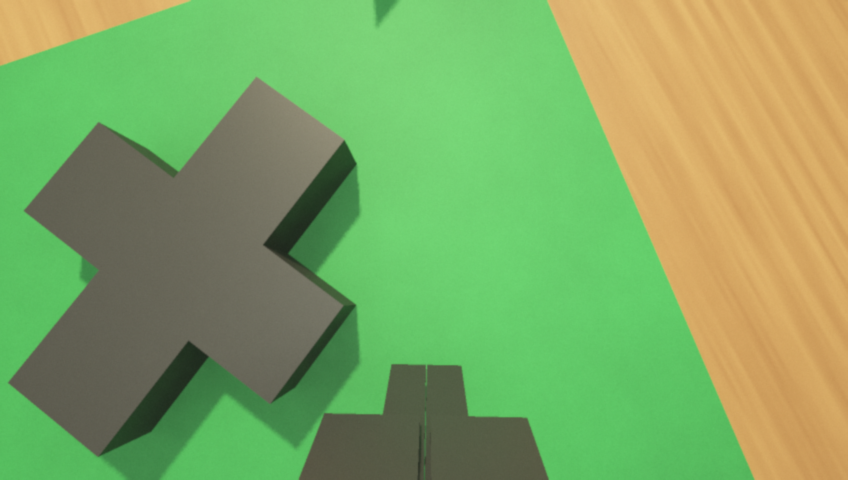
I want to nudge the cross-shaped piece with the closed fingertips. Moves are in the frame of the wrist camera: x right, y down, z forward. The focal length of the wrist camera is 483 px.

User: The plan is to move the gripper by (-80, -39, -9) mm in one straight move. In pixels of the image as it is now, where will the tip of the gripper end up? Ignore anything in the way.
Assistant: (105, 248)

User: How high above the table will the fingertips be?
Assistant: 21 mm

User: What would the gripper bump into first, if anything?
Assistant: The cross-shaped piece
